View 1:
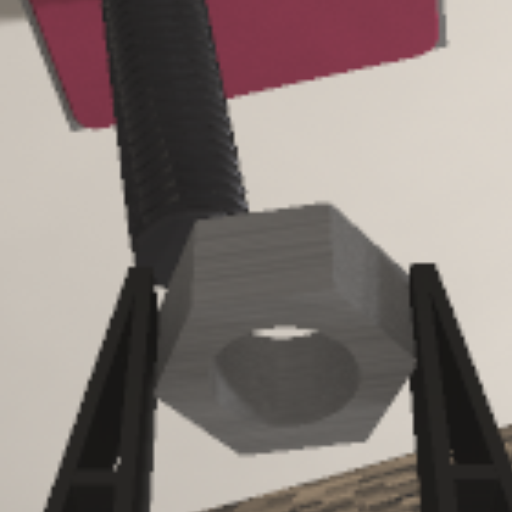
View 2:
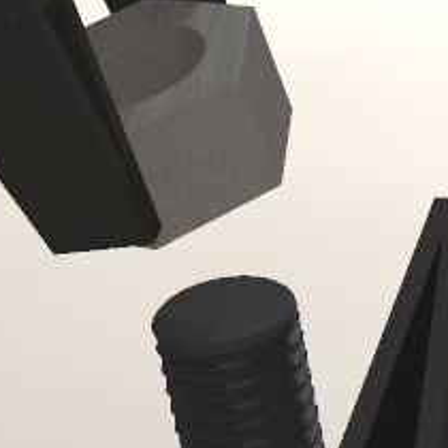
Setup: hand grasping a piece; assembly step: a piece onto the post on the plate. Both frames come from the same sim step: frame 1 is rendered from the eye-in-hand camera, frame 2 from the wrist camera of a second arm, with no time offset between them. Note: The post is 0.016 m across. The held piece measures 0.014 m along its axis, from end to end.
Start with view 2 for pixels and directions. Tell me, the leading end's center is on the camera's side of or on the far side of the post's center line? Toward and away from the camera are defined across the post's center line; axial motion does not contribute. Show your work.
View 2: leading end at (173, 171), post at (223, 309)
View 1: leading end at (282, 289), post at (194, 255)
Let g be the gap along the axis, d the offset away from view 2's camera, and s the offset to the right in view 2
s ≈ -2.0 mm
In view 2 it looks 15.8 mm out along the axis: 0.88 g + 0.48 d = 15.8
In view 1 it looks 9.5 mm across the axis (right is positive): 0.94 d + 0.35 s = 9.5
Solving: g = 12.0 mm, d = 10.9 mm
Final answer: far side

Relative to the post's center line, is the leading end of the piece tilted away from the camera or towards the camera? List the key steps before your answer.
If it were straight, the piece would be seen about 66° from end-on
It's seen about 60° from end-on
Its back end leans 66 - 60 = 6° towards the camera, so its leading end points away from the camera
Final answer: away

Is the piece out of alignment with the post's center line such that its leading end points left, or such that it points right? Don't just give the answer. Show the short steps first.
Leading end at (173, 171)
10 mm back along its center line: (140, 94)
If it were straight, that would be at (155, 87)
The difference has a component of 15.9 px left
At about 9.77 px/mm, that's 15.9 / 9.77 = 1.6 mm
Its back end leans asin(1.6 / 10) = 9° that way, so its leading end points right
Final answer: right
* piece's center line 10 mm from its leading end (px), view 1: (283, 354)
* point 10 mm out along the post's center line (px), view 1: (205, 318)
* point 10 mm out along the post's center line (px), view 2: (205, 227)
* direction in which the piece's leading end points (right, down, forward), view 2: [0.18, 0.77, 0.61]
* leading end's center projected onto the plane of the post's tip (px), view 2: (195, 267)
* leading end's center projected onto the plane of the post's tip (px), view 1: (266, 213)
